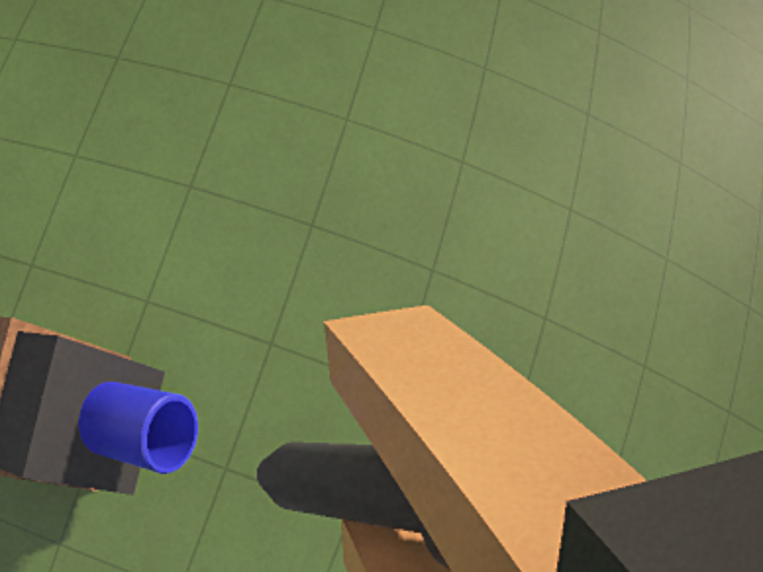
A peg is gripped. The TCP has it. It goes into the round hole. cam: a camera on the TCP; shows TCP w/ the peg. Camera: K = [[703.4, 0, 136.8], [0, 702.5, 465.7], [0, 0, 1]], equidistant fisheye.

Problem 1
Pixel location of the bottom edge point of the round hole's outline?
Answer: (163,467)
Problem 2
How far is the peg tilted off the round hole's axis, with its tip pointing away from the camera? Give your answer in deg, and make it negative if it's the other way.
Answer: 22
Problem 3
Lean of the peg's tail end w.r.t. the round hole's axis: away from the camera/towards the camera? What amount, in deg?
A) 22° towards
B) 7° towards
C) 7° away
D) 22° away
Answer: A
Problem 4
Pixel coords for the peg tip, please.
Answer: (270,473)
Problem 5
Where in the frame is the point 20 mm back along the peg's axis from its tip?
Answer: (337,480)
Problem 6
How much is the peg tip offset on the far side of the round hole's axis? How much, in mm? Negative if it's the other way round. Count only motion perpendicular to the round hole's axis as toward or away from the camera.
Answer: 3
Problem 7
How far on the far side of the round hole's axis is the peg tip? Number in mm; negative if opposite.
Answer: 3
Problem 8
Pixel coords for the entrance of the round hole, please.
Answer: (171,434)
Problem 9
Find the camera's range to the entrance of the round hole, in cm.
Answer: 14.7 cm
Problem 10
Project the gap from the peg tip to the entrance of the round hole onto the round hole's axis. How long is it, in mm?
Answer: 25 mm
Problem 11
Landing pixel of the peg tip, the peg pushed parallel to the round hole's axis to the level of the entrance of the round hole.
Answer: (176,448)
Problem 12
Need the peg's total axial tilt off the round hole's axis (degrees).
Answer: 23
